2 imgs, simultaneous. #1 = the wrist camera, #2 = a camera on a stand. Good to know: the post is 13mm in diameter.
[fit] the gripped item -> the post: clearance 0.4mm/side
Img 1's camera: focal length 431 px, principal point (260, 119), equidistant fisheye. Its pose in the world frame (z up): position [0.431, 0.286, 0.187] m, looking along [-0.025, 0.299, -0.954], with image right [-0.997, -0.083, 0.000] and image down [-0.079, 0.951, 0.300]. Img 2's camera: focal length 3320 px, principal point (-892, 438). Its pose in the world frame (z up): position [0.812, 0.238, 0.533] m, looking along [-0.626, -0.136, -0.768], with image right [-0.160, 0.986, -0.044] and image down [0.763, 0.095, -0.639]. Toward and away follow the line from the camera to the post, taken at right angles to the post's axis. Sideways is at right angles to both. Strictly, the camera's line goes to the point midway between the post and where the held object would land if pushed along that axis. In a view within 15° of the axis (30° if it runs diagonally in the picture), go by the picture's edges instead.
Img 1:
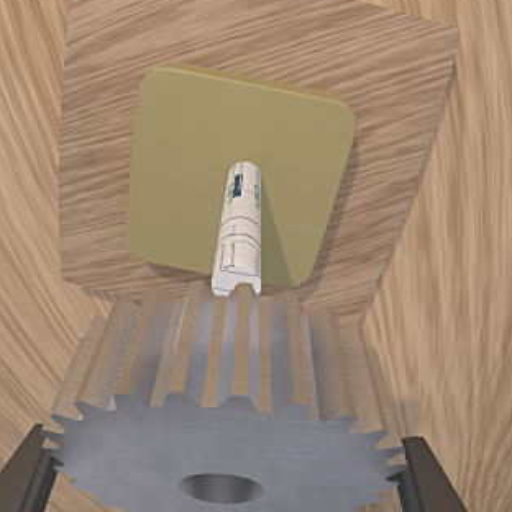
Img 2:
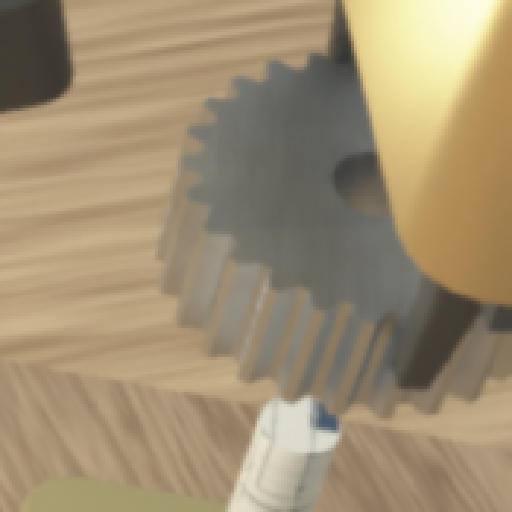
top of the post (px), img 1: (236, 285)
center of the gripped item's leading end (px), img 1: (227, 393)
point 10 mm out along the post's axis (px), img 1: (234, 311)
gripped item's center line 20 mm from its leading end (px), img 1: (221, 482)
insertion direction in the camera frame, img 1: [0.00, -0.30, 0.95]
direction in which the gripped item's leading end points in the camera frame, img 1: [0.00, -0.30, 0.95]
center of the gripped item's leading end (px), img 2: (344, 278)
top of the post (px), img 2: (300, 424)
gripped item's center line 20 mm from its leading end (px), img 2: (375, 190)
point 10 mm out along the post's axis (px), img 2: (314, 385)
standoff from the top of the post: 36.1 mm
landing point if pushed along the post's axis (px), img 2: (292, 423)
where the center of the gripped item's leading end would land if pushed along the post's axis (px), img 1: (236, 281)
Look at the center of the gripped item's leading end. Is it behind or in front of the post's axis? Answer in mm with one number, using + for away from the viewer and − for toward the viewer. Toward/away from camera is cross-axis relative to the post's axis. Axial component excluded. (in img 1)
-1.4
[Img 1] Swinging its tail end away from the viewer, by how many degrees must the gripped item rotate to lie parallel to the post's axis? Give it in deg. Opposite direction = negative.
0.0
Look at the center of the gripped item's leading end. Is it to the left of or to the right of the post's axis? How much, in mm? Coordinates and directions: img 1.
left, 0.1 mm
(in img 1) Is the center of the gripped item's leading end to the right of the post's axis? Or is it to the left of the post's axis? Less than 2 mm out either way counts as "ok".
ok
